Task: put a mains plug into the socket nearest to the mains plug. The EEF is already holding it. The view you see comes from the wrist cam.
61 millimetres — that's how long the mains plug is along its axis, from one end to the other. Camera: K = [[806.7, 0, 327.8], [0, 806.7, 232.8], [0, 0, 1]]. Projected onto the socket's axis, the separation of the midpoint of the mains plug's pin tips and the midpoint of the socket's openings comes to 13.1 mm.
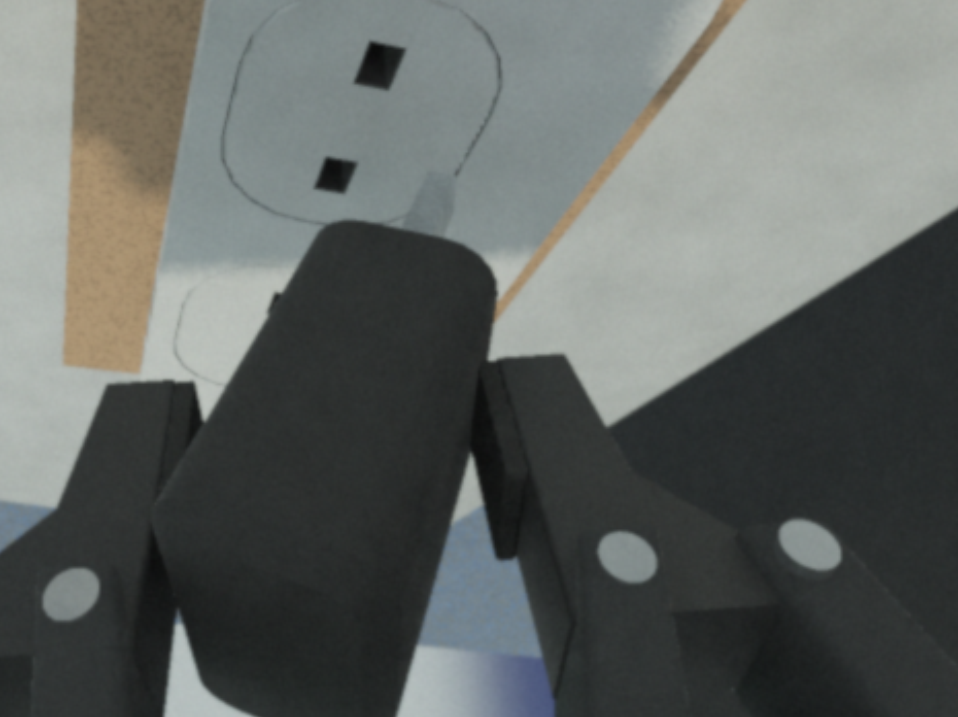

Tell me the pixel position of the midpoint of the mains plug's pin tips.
(437, 250)
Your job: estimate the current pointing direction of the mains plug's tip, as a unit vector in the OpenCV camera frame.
[0.35, -0.60, 0.72]
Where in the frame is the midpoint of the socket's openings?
(355, 125)
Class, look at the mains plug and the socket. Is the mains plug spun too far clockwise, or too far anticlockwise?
anticlockwise
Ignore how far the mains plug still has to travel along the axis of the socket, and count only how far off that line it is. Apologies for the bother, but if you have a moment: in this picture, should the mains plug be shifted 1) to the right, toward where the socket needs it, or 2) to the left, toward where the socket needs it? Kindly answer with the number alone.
2
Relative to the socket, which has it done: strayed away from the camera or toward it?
away
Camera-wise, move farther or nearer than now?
Nearer
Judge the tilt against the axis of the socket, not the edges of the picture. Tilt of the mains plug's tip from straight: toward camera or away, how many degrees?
Away, 14°
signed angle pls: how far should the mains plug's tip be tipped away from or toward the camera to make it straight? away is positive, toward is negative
-14°
